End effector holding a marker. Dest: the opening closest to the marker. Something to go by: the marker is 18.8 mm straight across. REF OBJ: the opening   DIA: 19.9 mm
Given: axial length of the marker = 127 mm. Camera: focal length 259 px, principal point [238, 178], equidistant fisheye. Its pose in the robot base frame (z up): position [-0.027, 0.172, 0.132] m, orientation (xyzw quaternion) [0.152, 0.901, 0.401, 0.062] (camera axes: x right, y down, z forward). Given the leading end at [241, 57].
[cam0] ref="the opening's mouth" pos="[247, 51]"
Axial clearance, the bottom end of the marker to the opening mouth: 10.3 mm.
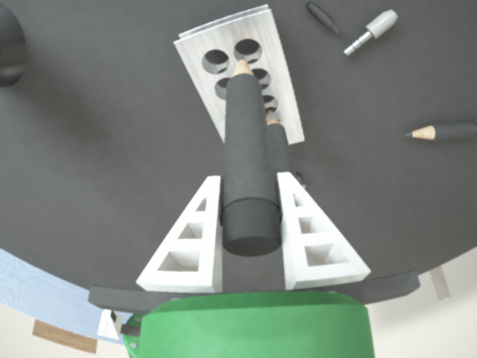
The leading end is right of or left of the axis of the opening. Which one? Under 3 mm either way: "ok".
left
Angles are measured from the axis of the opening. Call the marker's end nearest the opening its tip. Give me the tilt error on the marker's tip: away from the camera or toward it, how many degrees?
Toward the camera, 4°
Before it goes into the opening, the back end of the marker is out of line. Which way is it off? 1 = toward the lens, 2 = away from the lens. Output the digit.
2
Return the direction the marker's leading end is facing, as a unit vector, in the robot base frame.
[-0.02, -0.08, -1.00]
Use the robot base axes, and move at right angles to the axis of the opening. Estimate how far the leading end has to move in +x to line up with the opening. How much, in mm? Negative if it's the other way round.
-4.2
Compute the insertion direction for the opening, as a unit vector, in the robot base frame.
[0.00, 0.00, -1.00]
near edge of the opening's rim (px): [246, 38]
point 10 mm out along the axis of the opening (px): [248, 56]
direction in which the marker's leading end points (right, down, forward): [-0.02, -0.79, 0.61]
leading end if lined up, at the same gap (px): [248, 57]
